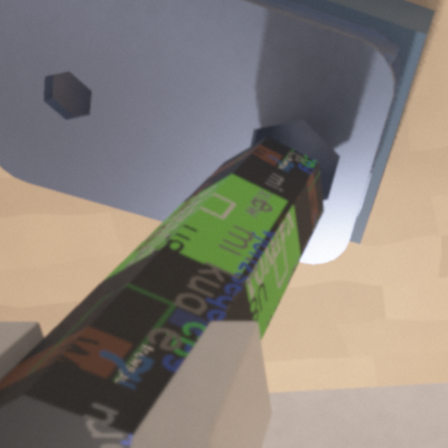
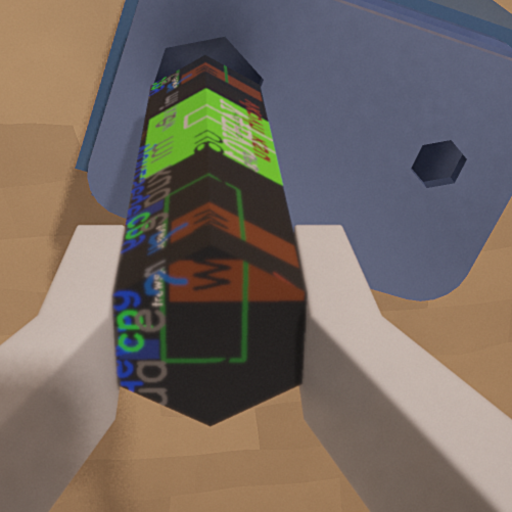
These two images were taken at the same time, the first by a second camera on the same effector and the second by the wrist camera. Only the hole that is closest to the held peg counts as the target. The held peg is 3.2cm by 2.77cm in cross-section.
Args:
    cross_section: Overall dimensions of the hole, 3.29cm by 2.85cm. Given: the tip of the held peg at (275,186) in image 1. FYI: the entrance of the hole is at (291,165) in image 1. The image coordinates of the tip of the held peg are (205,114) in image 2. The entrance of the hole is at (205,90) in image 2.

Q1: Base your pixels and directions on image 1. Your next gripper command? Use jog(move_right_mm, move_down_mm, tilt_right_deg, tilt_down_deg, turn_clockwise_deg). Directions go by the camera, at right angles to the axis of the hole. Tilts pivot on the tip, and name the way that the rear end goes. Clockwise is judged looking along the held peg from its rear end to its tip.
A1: jog(-0.1, 0.0, 0, -2, 19)
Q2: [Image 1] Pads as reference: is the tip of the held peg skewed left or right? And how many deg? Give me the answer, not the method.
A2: Right, 1°
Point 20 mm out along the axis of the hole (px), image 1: (272,190)
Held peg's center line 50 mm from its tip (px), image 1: (202,287)
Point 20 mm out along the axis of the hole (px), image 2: (205,118)
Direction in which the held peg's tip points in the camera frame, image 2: [-0.01, -0.38, 0.92]
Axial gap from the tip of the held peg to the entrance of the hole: 18 mm
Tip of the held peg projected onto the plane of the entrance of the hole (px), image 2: (205,90)
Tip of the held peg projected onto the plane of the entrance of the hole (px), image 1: (292,165)
